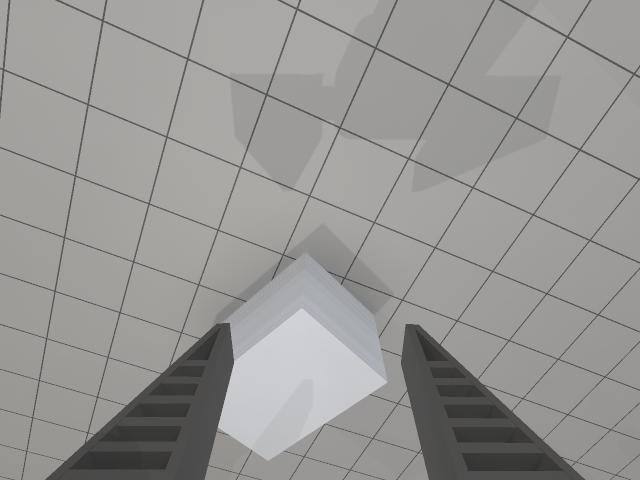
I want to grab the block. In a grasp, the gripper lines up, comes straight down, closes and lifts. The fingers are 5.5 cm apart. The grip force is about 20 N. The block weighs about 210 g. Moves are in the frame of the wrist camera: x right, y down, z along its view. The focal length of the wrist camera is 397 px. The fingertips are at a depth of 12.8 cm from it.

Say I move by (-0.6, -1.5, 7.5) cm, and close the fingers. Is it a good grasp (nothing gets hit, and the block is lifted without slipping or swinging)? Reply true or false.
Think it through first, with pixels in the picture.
Open fingertips: (252, 275) and (360, 276)
Their height above the table: 1.4 cm
Way in: clear.
The fingers overlap it by 3.7 cm from their tips.
They meet a corner or a slope.
That's too steep for friction to hold.
Answer: false
